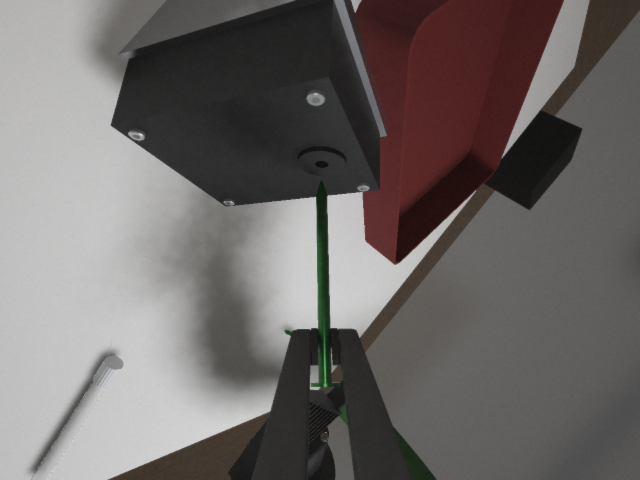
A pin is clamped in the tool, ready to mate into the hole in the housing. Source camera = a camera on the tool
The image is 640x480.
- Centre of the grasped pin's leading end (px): (321, 180)
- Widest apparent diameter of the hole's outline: 13 px
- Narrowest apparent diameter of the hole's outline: 7 px
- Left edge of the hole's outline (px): (315, 164)
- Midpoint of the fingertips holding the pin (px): (324, 334)
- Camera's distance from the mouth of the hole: 13.2 cm
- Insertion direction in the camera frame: [0.05, -0.95, 0.32]
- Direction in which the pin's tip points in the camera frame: [-0.02, -0.94, 0.33]
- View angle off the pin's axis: 62 deg
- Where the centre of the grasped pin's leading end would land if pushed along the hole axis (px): (321, 176)

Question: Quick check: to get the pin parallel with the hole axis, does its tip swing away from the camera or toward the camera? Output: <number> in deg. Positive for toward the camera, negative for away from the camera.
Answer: 1

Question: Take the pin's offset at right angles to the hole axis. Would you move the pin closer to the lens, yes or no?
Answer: Yes

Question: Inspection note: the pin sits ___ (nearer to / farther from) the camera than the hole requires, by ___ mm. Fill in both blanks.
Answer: Farther from, 9 mm

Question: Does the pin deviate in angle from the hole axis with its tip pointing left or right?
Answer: Left
